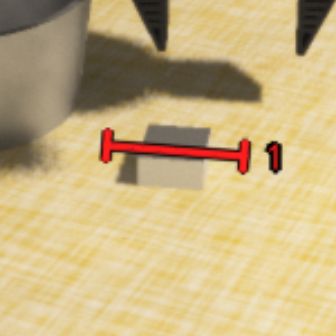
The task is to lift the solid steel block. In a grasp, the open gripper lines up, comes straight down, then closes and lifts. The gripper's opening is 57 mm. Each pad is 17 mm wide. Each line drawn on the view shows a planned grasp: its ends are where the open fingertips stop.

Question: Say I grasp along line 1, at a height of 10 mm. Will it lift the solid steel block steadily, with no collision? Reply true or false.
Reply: true
